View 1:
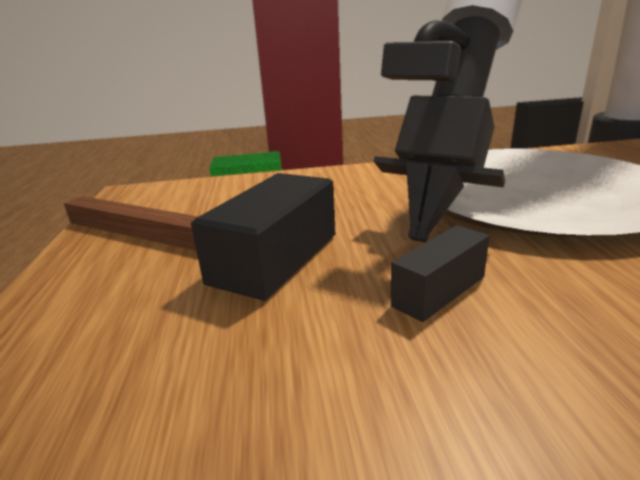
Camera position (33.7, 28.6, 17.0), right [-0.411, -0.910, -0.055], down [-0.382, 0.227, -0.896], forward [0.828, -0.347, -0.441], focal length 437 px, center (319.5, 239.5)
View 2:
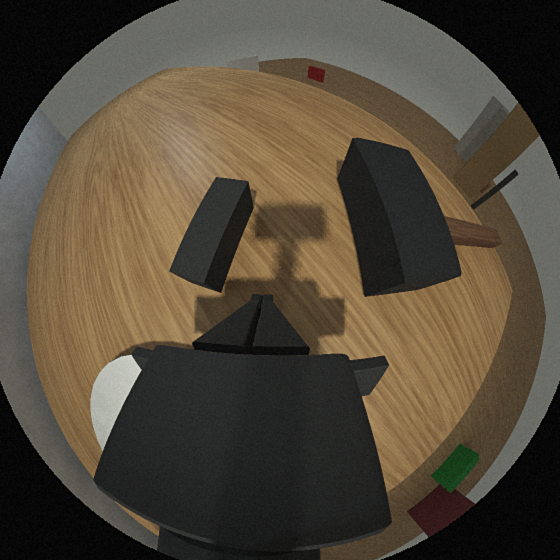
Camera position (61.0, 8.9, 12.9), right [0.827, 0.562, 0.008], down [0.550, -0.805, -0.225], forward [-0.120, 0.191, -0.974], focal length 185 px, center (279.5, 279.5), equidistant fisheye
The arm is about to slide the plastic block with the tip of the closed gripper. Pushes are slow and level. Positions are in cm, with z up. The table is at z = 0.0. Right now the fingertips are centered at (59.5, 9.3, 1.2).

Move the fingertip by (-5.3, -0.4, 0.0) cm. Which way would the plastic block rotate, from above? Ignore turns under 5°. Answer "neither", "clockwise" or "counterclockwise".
clockwise
